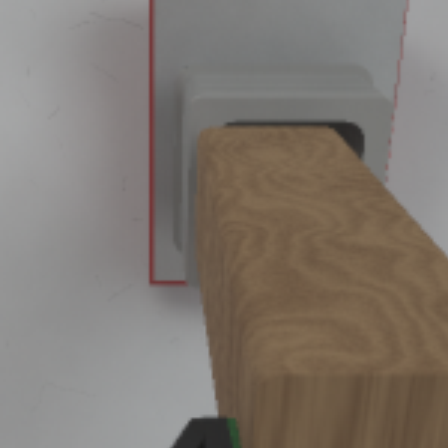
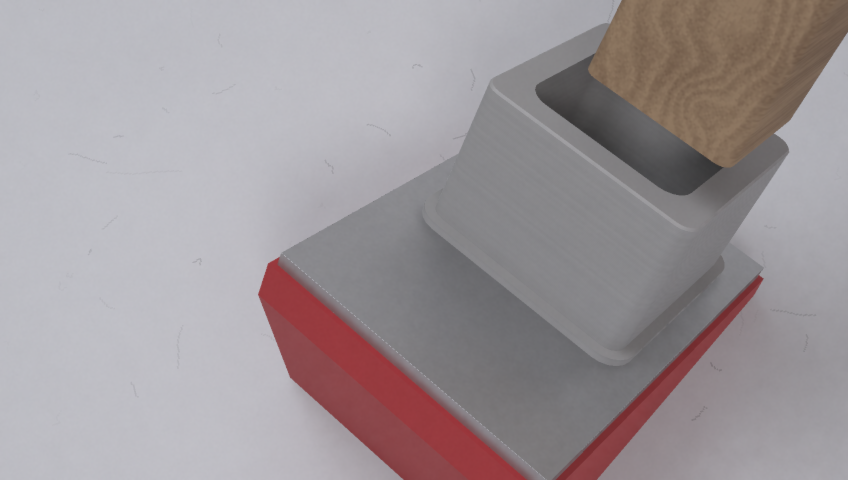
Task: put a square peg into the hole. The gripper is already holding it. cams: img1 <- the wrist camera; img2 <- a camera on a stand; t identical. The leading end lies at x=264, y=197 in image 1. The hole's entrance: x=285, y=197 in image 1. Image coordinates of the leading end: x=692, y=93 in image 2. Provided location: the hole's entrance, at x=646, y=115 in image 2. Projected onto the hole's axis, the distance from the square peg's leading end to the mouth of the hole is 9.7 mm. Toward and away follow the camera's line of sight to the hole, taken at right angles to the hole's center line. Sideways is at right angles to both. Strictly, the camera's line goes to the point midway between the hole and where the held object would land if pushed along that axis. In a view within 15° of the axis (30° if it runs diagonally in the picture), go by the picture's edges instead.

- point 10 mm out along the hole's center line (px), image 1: x=291, y=210
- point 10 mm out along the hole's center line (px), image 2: x=672, y=68
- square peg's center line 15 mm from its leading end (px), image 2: x=736, y=16
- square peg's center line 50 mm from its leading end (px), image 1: x=302, y=286
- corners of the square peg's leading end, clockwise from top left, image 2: x=582, y=69, x=662, y=26, x=795, y=116, x=726, y=171
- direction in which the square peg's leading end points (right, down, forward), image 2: [-0.31, 0.71, 0.64]
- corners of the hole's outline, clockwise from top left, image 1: x=213, y=121, x=367, y=121, x=351, y=267, x=209, y=267
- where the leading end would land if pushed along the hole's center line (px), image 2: x=665, y=139
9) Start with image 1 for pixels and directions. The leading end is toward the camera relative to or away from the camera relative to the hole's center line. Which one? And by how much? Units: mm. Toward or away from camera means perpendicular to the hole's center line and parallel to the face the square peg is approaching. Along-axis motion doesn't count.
toward, 5.0 mm
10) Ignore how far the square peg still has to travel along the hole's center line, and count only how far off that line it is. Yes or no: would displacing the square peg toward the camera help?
No
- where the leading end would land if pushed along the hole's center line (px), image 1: x=259, y=184
